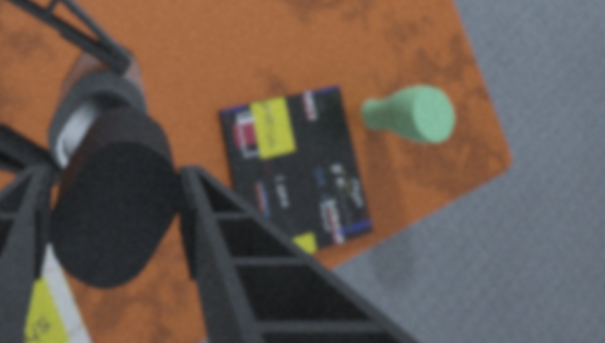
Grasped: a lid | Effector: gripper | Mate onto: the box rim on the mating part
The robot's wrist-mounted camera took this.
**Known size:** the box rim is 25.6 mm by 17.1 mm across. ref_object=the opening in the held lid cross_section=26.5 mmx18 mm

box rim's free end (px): (96, 134)
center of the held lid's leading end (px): (115, 168)
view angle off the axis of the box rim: 15.5°
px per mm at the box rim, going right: 3.5
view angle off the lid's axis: 18.4°
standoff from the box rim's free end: 34.9 mm
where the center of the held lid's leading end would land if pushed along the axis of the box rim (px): (114, 127)
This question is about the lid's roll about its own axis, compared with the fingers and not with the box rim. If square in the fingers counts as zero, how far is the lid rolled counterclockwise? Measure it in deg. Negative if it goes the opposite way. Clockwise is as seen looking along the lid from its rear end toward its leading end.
-31.7
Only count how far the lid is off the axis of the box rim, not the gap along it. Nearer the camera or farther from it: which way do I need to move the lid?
Farther from it.
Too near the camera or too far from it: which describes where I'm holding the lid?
Too near the camera.
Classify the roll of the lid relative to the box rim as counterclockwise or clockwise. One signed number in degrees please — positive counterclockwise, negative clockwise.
0.0
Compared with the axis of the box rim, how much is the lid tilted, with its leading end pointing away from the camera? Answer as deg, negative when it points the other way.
-0.5
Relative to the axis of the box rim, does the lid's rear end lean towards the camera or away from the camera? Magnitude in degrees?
0.5° away
